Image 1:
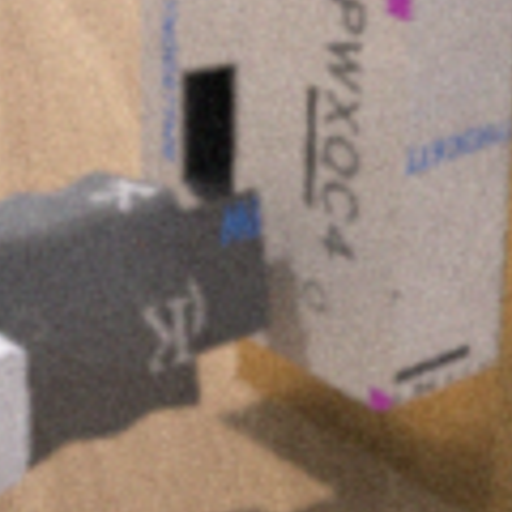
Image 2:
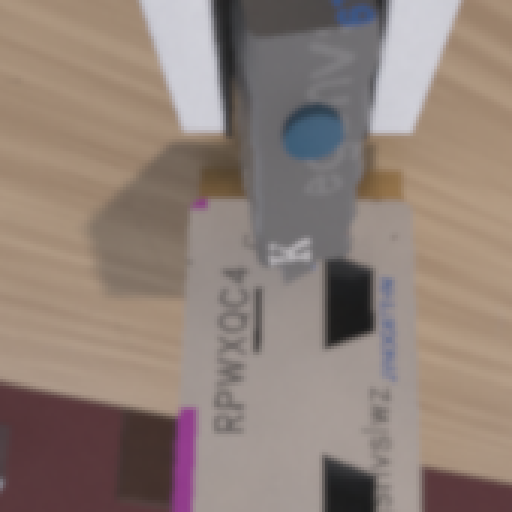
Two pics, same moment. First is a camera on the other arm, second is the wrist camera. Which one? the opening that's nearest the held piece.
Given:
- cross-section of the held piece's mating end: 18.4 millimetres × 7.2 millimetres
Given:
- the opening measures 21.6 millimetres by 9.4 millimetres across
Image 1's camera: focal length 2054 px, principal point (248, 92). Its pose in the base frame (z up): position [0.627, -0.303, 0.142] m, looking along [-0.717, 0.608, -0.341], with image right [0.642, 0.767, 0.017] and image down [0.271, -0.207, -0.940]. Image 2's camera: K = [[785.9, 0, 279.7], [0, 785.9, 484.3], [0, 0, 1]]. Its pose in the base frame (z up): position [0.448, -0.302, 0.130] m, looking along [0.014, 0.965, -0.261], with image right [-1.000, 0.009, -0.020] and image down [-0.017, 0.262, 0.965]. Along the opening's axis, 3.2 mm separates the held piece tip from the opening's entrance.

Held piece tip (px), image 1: (247, 252)
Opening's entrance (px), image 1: (207, 139)
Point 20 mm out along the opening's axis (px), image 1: (80, 175)
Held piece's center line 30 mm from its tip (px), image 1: (49, 318)
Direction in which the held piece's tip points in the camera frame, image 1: [0.77, -0.21, 0.61]
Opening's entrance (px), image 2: (349, 300)
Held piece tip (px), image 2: (294, 247)
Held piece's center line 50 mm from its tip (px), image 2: (297, 69)
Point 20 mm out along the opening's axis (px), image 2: (357, 249)
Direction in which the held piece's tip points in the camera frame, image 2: [0.01, 0.26, 0.97]
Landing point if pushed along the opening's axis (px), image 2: (294, 255)
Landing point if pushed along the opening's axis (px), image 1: (267, 246)
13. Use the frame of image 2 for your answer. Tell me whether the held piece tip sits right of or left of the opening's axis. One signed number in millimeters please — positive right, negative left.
-12.8
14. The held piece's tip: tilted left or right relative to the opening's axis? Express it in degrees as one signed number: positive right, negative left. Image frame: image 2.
0.0
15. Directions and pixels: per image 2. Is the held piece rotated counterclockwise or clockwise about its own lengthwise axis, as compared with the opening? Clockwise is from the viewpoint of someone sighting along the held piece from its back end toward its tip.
Counterclockwise
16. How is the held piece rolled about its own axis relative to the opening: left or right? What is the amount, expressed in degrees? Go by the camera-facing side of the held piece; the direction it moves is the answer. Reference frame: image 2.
Right, 10.3 deg
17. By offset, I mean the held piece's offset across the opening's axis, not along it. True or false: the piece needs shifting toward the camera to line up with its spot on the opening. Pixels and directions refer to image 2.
True
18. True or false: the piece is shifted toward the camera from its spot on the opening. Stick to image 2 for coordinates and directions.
False
